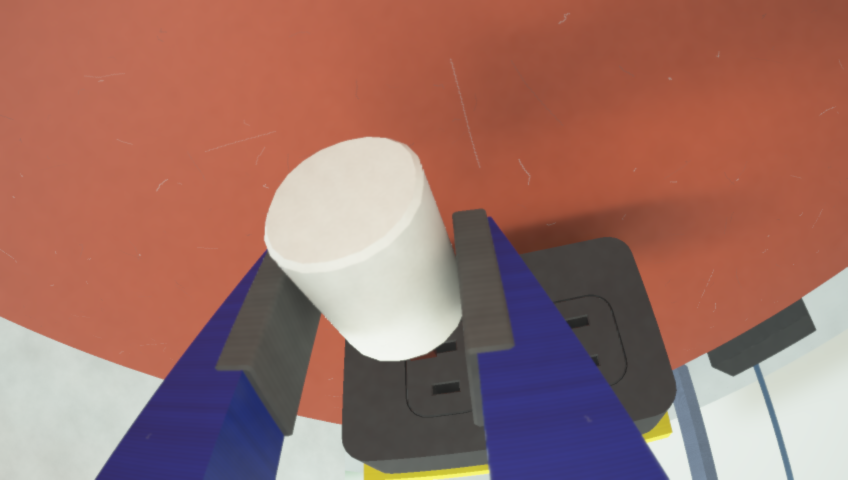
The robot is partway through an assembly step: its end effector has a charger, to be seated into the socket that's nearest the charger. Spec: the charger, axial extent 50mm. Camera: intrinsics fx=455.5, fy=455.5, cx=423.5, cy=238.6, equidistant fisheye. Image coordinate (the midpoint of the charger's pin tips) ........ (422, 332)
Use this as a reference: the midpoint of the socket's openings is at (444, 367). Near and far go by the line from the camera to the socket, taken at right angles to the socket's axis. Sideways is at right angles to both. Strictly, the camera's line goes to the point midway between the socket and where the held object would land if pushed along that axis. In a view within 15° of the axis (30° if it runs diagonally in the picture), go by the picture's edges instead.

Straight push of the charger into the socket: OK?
Yes. It's lined up and straight, so slide it straight in.
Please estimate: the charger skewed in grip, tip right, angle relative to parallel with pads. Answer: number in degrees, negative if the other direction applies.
8
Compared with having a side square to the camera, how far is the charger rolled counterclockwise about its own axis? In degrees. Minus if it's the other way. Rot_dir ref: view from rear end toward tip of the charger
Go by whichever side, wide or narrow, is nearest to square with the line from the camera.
-26
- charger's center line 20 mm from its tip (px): (396, 290)
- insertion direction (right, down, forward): [0.26, 0.61, 0.75]
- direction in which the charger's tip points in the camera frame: [0.27, 0.60, 0.75]
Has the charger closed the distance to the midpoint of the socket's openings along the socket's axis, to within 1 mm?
no
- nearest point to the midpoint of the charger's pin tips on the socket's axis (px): (423, 332)
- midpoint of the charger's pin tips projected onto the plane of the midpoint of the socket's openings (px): (443, 367)
